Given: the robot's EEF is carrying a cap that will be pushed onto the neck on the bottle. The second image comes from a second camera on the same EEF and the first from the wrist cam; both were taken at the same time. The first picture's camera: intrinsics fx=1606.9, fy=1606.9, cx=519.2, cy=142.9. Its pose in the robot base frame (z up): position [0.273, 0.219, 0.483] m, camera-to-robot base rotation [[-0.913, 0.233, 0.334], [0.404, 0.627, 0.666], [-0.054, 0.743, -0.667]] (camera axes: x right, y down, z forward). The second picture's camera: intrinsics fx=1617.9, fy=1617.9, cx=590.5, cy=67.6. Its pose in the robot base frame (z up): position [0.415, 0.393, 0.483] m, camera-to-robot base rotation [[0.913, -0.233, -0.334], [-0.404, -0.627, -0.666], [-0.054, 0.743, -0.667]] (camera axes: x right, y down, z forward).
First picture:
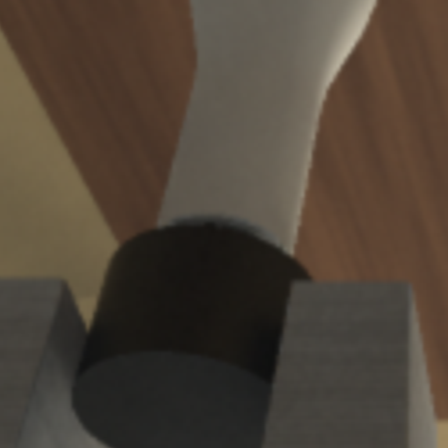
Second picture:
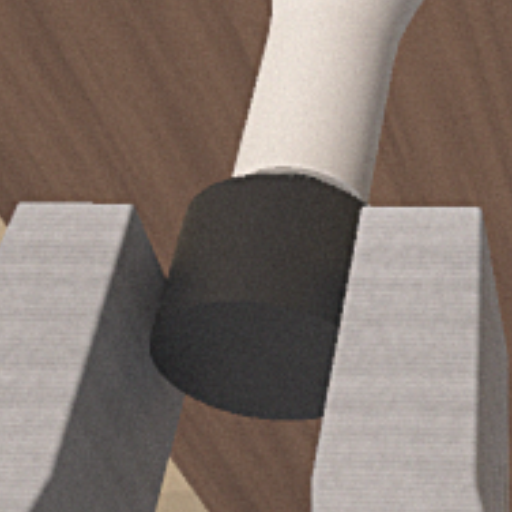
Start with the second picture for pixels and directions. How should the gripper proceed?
It's lined up and straight, so slide it straight on.
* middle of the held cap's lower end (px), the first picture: (214, 288)
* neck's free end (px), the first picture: (221, 258)
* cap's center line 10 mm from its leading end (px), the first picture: (191, 391)
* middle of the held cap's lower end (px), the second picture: (290, 236)
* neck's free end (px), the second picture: (296, 207)
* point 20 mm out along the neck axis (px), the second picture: (250, 416)
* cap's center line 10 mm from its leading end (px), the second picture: (267, 338)
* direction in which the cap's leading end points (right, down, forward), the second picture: [0.05, -0.74, 0.67]
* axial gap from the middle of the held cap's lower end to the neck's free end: 3.1 mm
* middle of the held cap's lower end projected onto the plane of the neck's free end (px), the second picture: (296, 206)
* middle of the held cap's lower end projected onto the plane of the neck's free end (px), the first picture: (220, 259)

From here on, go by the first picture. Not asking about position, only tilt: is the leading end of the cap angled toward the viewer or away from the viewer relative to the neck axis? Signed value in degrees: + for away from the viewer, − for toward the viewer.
0
